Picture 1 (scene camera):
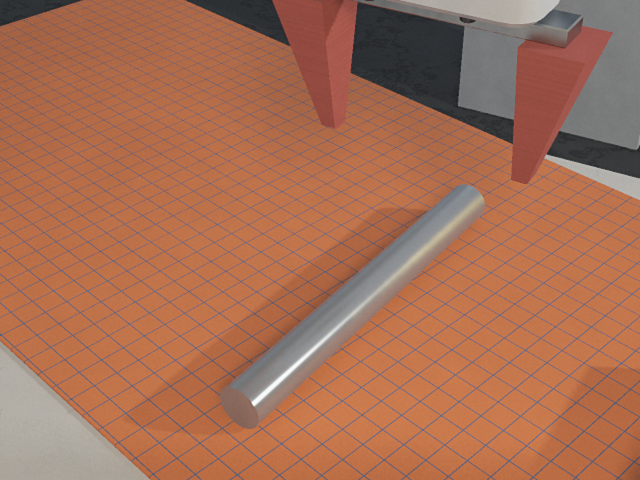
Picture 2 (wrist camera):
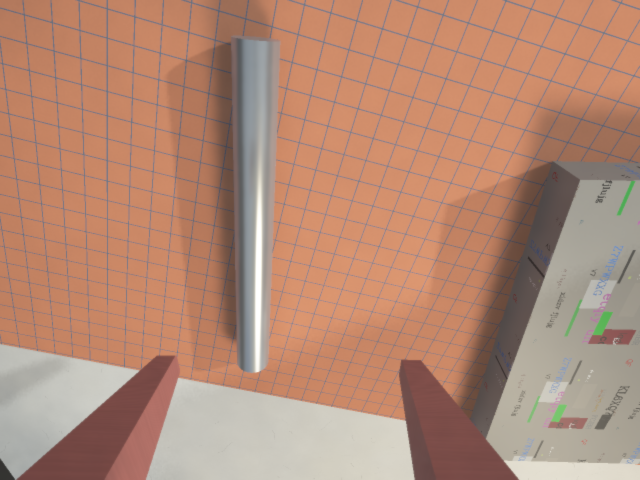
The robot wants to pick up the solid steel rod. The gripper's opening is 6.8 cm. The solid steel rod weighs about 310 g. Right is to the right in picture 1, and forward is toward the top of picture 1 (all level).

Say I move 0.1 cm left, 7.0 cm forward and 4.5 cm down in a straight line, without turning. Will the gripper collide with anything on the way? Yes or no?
No
